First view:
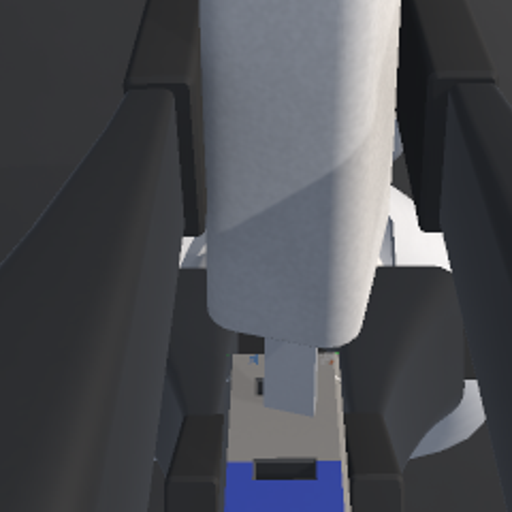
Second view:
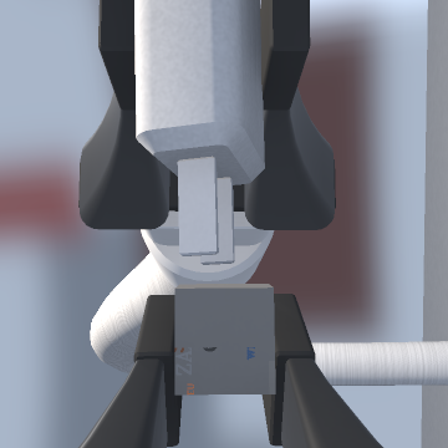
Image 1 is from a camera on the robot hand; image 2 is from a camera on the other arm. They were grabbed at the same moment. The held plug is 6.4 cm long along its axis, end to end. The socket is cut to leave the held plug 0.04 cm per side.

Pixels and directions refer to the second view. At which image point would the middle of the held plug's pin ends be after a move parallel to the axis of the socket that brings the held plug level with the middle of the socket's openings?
(209, 289)
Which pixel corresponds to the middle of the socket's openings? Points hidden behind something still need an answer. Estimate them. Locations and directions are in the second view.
(221, 291)
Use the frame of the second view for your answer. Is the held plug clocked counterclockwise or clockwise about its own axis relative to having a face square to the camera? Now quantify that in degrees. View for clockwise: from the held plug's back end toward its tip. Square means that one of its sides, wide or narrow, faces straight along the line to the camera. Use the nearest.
clockwise, 15°
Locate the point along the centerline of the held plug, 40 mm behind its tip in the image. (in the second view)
(203, 38)
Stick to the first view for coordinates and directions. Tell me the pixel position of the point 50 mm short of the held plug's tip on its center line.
(310, 23)
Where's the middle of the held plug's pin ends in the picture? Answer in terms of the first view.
(301, 371)
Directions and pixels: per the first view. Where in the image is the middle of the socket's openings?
(284, 425)
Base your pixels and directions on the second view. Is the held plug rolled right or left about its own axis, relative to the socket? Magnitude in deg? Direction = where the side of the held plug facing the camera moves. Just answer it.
left, 15°
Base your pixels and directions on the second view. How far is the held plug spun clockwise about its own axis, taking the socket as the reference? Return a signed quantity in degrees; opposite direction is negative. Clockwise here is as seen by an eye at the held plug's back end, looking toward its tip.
15
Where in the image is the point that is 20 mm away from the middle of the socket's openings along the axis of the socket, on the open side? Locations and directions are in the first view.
(283, 306)
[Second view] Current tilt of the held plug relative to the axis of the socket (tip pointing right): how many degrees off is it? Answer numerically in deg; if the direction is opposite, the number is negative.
1
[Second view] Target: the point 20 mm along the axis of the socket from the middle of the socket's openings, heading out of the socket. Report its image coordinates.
(220, 183)
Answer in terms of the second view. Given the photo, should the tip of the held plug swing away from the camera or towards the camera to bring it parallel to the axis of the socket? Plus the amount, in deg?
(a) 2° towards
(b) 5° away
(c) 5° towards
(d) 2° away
a
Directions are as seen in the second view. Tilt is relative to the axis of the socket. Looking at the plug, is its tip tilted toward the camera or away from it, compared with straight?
away
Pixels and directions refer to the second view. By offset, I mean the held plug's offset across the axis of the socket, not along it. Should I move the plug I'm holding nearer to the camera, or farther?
I should move it farther.
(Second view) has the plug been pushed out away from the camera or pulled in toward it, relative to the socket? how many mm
pulled in toward the camera, 4 mm
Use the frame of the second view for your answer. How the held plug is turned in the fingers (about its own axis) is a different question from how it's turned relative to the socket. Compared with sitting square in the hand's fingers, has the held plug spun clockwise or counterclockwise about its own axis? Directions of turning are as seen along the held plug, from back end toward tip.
clockwise
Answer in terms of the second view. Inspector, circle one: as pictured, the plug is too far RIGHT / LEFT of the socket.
Left
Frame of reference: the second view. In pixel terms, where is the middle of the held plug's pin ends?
(208, 259)
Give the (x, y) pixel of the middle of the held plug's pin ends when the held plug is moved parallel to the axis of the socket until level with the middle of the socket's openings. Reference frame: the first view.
(301, 400)
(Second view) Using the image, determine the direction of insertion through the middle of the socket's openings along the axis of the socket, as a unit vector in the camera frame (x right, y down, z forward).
[0.01, 1.00, -0.09]
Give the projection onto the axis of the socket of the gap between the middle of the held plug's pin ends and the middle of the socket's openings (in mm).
5 mm
